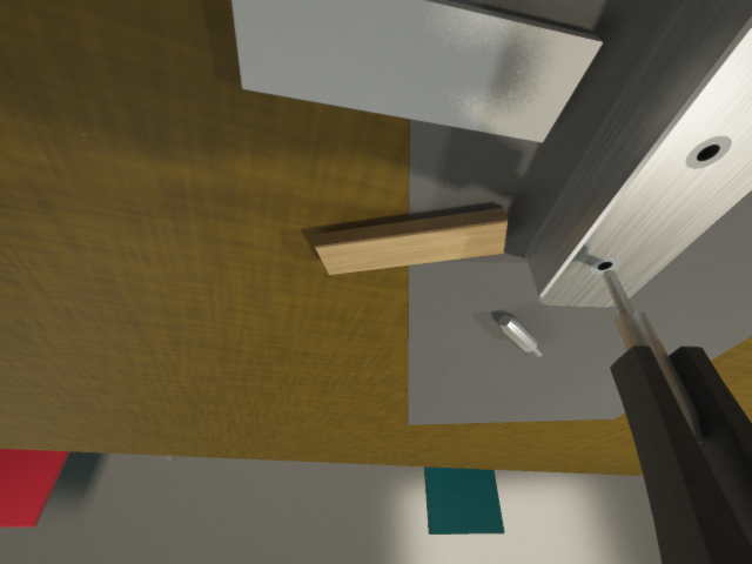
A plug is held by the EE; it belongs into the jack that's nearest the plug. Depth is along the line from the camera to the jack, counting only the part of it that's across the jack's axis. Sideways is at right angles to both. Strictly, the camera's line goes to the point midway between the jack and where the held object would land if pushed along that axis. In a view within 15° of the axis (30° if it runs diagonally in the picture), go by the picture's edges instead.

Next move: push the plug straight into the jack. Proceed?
Yes. It's lined up and straight, so push it straight in.
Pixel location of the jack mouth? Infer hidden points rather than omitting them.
(605, 265)
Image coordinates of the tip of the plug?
(608, 272)
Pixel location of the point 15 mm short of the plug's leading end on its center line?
(625, 310)
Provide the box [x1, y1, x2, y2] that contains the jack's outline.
[597, 261, 612, 270]
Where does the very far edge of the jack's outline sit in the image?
(606, 269)
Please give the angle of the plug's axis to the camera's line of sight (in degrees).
59.3
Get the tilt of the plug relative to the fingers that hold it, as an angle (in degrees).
3.1
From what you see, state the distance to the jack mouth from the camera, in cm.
14.5 cm
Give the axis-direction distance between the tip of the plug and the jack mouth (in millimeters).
2.9
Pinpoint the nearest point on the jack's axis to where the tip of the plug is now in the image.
(608, 272)
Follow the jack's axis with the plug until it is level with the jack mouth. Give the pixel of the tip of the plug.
(604, 265)
